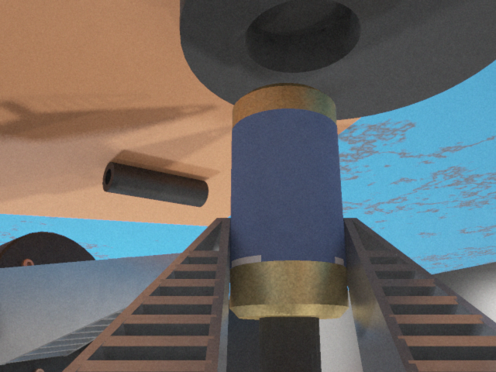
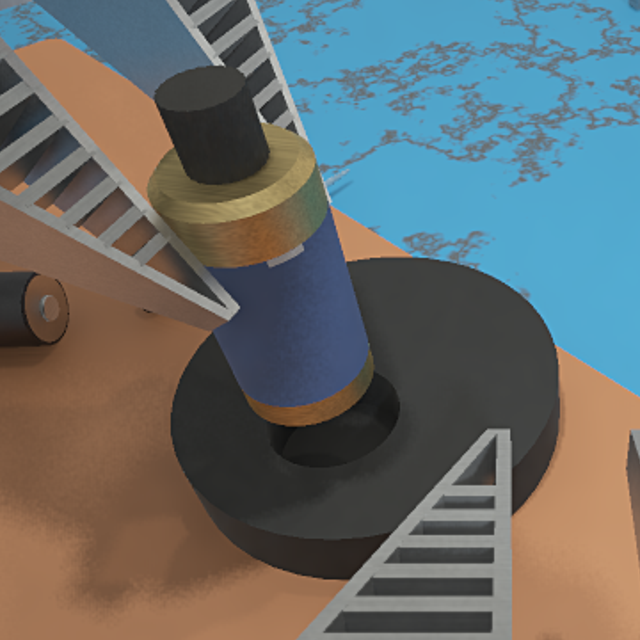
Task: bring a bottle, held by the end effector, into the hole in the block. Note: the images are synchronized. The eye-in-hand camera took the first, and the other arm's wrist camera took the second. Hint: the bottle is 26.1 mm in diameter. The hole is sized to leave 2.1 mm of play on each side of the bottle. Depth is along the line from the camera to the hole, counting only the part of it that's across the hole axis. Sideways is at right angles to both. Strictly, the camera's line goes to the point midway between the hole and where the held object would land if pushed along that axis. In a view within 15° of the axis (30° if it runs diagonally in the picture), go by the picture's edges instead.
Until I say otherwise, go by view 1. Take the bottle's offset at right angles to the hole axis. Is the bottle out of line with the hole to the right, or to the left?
left
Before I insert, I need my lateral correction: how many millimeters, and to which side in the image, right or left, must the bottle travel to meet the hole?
6 mm, right
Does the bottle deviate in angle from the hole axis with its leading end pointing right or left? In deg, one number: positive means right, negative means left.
3
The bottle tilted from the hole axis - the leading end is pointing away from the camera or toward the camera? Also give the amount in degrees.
0°
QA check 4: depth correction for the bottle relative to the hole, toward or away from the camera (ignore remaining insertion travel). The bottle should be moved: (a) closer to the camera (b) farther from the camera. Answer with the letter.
a
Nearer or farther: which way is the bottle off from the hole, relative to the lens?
Farther
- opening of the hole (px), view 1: (302, 39)
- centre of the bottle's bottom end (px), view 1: (283, 105)
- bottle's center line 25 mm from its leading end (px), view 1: (285, 199)
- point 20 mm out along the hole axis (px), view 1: (308, 107)
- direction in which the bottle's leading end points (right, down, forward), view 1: [0.00, -0.95, 0.32]
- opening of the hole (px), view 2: (333, 414)
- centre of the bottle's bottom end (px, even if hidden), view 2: (312, 381)
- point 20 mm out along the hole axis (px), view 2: (312, 350)
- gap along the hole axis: 18 mm
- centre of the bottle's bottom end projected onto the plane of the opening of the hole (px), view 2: (331, 436)
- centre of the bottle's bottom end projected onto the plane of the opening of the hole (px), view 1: (278, 47)
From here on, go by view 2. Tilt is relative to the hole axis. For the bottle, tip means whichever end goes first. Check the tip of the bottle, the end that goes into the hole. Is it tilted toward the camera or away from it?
Away from it
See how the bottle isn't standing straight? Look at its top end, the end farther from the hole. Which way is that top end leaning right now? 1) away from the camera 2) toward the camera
2
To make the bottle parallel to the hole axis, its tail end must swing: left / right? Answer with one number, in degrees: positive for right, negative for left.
1
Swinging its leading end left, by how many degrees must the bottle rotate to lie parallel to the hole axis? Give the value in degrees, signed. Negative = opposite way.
1
